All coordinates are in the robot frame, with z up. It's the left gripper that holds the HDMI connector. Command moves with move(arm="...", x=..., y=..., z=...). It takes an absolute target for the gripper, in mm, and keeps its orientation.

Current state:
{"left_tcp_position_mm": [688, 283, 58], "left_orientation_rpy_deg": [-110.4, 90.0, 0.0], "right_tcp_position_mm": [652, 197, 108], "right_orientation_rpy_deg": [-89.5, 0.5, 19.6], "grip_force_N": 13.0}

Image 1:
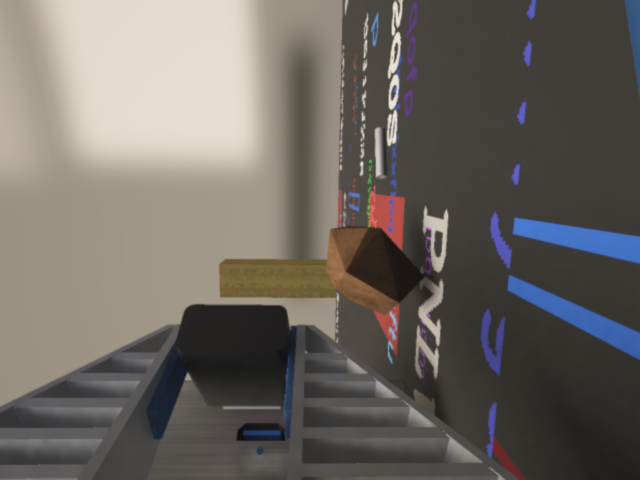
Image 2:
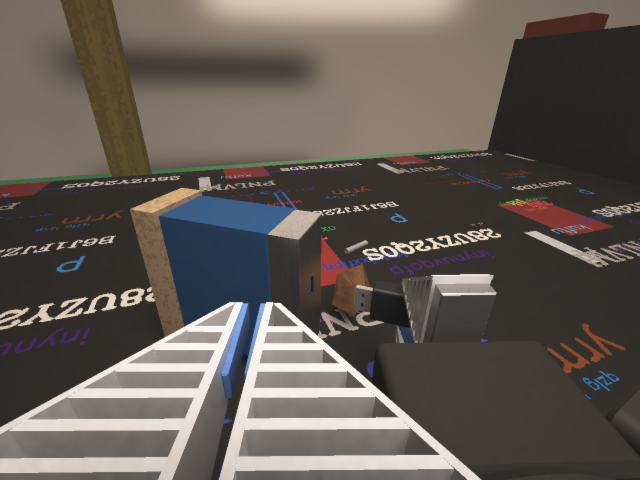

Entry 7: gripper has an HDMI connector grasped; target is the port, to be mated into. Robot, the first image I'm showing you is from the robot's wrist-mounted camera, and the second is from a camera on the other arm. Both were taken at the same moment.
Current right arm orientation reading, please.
[-89.5, 0.5, 19.6]

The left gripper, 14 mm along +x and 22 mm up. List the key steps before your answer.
Now at [688, 283, 58]
Move by [14, 0, 22]
x: 688 + 14 = 702
y: 283 + 0 = 283
z: 58 + 22 = 80
Answer: move(arm="left", x=702, y=283, z=80)
